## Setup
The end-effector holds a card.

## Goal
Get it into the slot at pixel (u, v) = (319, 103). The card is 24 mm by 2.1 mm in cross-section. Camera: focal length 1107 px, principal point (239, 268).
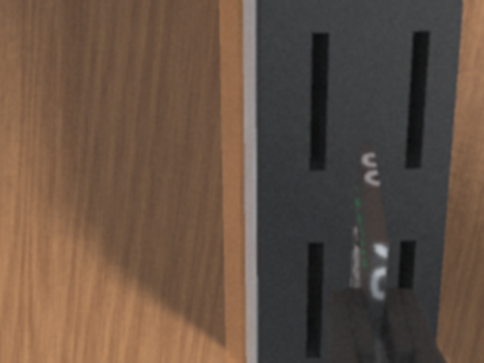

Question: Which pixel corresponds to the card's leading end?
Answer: (360, 214)

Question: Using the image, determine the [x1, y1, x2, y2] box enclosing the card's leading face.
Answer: [350, 142, 372, 282]

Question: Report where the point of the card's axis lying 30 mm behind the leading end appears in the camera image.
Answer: (373, 318)

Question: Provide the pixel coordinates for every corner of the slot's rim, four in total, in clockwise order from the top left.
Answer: (311, 32), (329, 32), (325, 170), (309, 171)

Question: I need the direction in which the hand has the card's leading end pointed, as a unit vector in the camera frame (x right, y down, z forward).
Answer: [0.04, -0.49, 0.87]

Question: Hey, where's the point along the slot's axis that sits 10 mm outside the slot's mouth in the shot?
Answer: (324, 122)

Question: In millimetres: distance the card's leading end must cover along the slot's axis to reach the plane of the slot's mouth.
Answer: 27.8 mm

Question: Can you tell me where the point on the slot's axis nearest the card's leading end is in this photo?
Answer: (336, 162)

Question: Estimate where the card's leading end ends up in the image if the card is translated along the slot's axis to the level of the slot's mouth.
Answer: (340, 151)

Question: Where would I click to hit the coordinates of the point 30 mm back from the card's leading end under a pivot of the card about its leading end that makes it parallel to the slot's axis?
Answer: (390, 308)

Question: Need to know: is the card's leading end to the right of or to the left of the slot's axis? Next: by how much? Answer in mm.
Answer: right, 1.3 mm

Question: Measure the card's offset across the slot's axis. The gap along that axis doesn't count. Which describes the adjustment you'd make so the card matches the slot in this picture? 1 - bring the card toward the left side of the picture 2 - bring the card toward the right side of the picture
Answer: 1

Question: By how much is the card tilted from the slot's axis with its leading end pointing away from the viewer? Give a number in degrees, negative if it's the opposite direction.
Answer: -1

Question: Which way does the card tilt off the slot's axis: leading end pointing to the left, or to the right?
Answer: right

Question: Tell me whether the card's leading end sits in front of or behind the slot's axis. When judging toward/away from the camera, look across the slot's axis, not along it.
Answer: behind

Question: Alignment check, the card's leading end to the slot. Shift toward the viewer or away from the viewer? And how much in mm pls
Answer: toward, 9.6 mm

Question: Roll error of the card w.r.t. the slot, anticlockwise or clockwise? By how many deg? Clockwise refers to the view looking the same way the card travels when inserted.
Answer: clockwise, 1°
